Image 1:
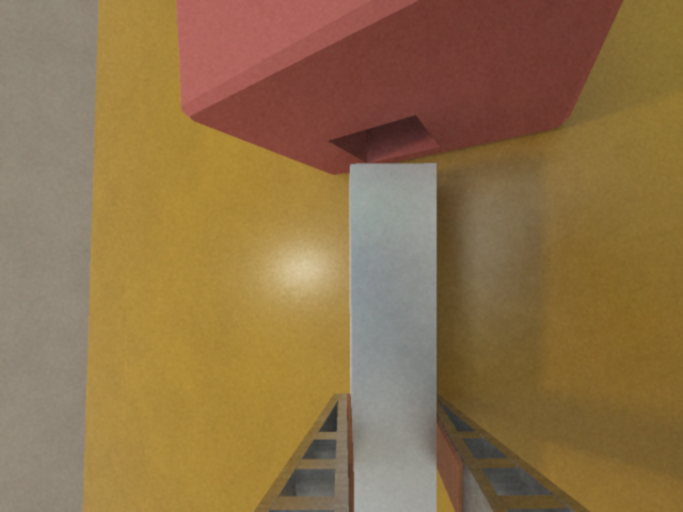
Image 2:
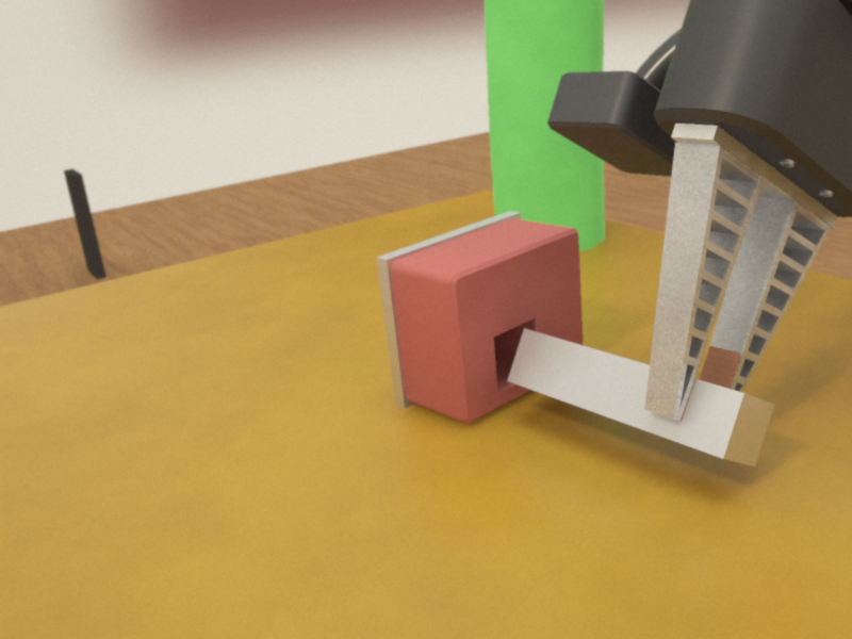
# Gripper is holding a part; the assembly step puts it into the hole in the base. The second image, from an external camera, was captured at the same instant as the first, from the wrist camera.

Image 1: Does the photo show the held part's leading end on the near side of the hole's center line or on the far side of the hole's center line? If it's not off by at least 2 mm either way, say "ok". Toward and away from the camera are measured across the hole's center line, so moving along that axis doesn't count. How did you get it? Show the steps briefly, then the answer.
Image 1: leading end at (386, 174), hole at (386, 144)
Image 2: leading end at (533, 360), hole at (516, 355)
Let g be the gap along the axis, d the offset away from image 1's camera, and s the offset to the right in image 1
s ≈ -0.2 mm
In image 1 it looks 9.3 mm out along the axis: 0.94 g + 0.35 d = 9.3
In image 2 it looks -0.2 mm across the axis (down is positive): 0.99 d - 0.16 s = -0.2
Solving: g = 10.0 mm, d = -0.2 mm
So: ok
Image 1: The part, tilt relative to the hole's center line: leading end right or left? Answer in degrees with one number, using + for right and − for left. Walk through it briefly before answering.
Leading end at (386, 174)
50 mm back along its center line: (387, 327)
If it were straight, that would be at (393, 328)
The difference has a component of 5.8 px left
At about 3.09 px/mm, that's 5.8 / 3.09 = 1.9 mm
Its tail end leans asin(1.9 / 50) = 2° that way, so its leading end points right
So: 2
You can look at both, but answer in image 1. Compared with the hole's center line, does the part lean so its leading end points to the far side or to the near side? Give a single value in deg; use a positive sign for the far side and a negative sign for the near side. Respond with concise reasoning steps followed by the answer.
If it were straight, the part would be seen about 75° from end-on
It's seen about 76° from end-on
Its tail end leans 76 - 75 = 1° to the far side, so its leading end points to the near side
So: -1
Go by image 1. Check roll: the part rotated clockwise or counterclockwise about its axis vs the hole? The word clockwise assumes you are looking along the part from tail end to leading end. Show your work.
Across its leading end, its midline runs from (349, 175) to (424, 174)
Matched to the hole, that would run from (354, 179) to (424, 169)
So it's rolled about 31° clockwise
So: Clockwise
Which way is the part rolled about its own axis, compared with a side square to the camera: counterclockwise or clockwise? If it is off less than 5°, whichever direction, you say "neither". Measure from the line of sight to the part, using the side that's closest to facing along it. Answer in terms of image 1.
Clockwise
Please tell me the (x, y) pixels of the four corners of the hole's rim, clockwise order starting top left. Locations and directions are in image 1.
(327, 140), (416, 114), (439, 147), (367, 163)
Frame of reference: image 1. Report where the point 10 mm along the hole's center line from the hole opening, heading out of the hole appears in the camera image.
(387, 174)
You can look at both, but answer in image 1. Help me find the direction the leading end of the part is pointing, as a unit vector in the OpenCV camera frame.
[-0.01, -1.00, -0.03]
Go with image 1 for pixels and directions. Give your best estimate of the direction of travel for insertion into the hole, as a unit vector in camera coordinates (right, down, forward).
[-0.04, -1.00, -0.01]
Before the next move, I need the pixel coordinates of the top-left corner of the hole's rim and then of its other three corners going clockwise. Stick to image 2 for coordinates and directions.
(493, 337), (535, 317), (538, 372), (498, 393)
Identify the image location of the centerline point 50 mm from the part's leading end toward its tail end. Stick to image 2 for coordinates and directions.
(622, 389)
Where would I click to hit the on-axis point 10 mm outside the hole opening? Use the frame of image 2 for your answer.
(533, 360)
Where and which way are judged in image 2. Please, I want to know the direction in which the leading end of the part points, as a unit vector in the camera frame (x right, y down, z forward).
[-0.65, -0.21, 0.73]
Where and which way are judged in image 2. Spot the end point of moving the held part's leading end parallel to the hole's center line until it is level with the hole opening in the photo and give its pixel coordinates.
(516, 355)
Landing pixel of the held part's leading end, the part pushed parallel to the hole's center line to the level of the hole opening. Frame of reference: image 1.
(385, 143)
